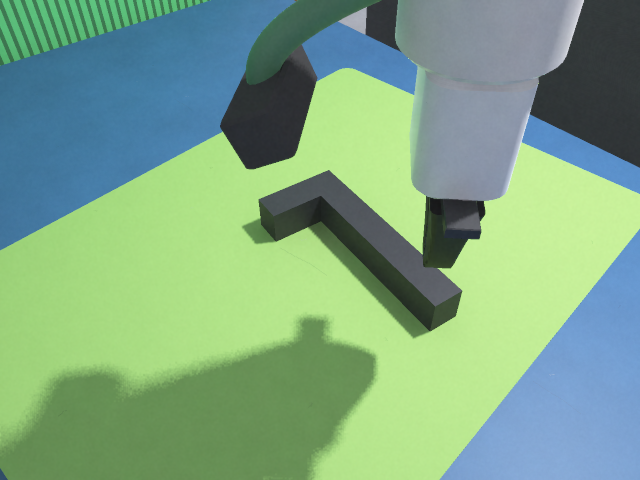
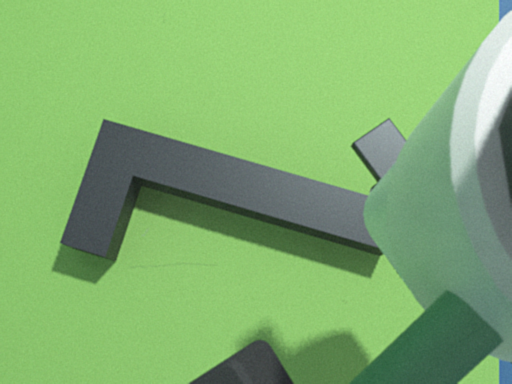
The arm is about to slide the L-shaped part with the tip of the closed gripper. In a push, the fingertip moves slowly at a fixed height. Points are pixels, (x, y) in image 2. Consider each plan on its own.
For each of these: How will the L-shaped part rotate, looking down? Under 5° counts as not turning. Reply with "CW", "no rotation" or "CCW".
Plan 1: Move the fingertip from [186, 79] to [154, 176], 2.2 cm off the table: CCW
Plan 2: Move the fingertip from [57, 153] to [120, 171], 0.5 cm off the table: no rotation
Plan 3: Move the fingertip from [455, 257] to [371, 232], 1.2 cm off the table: no rotation
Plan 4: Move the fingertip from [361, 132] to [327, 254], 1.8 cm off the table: CW
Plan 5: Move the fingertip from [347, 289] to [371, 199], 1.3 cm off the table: CCW
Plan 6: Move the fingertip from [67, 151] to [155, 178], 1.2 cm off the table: no rotation
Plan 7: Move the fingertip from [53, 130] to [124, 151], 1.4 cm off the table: no rotation
